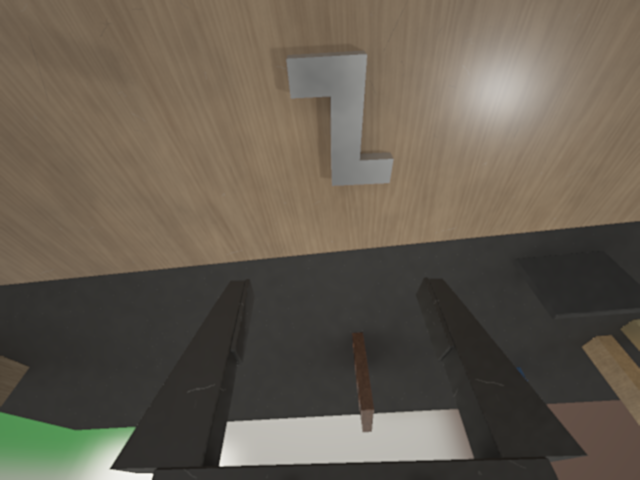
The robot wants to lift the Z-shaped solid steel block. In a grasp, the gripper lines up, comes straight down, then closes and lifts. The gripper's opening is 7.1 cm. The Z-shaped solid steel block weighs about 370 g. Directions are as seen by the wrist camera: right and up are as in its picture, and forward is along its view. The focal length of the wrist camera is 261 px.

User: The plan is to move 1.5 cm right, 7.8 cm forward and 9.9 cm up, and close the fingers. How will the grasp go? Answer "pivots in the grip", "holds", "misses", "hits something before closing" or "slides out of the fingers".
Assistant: misses

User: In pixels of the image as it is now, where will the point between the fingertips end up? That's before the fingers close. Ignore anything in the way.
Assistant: (350, 130)

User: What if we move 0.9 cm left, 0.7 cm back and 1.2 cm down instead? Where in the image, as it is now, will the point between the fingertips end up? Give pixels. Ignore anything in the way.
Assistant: (315, 319)

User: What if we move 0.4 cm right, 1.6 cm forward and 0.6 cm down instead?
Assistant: (343, 293)

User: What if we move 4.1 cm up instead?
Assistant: (336, 190)

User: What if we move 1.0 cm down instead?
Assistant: (336, 309)
